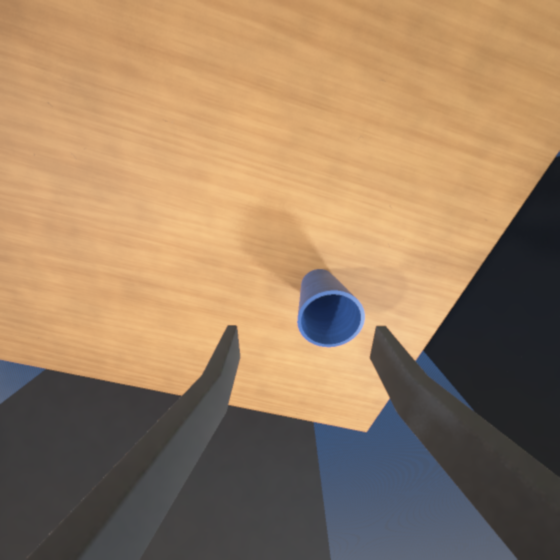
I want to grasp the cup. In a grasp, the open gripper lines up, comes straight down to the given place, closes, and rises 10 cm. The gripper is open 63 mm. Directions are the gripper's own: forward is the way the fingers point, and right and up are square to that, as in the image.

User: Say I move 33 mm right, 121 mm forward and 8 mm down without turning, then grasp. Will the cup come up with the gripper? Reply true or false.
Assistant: false
